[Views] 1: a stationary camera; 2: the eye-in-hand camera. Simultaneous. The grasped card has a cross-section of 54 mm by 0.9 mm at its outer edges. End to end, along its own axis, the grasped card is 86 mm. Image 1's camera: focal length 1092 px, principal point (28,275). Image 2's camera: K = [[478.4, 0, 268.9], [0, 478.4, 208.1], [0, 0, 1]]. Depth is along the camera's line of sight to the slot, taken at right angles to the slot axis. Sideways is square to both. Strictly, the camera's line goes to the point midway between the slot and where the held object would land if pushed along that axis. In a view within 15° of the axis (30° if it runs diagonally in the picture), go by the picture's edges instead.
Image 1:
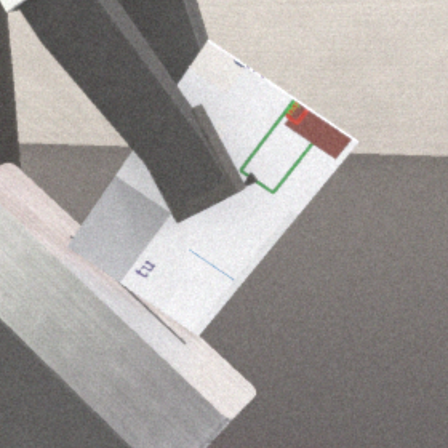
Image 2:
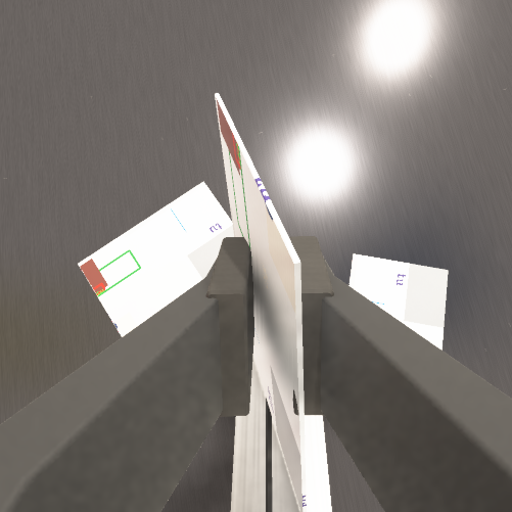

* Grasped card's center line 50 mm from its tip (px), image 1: (215,181)
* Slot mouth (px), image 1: (127,289)

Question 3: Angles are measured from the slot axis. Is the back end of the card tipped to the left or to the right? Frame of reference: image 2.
left

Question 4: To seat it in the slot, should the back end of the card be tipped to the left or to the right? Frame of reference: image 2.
right

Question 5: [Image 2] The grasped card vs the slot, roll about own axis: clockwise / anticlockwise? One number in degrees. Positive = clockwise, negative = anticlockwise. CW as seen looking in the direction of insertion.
-16

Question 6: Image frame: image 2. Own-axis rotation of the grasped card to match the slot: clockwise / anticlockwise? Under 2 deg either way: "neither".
Clockwise
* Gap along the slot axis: 1.8 mm

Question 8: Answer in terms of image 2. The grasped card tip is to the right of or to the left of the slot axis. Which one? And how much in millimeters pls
Right, 1.3 mm

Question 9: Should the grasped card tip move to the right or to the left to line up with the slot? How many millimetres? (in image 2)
Left, 1.3 mm
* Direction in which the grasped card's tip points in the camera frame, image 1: [-0.47, 0.70, 0.53]
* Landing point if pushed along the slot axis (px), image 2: (273,418)

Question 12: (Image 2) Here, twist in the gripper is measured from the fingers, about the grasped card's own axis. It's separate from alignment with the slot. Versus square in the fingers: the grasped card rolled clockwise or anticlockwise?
Anticlockwise
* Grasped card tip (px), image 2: (273,414)
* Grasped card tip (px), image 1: (132,291)
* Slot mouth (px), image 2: (268,425)
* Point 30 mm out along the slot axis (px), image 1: (174,227)

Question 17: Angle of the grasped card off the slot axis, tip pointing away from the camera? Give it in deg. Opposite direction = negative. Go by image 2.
1
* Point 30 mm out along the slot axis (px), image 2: (267,361)
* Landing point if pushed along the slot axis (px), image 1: (129,294)

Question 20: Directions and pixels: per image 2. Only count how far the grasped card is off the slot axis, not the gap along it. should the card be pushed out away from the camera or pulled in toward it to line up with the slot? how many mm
pulled in toward the camera, 2.2 mm

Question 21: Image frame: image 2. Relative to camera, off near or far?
Far
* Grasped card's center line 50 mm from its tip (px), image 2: (261,296)
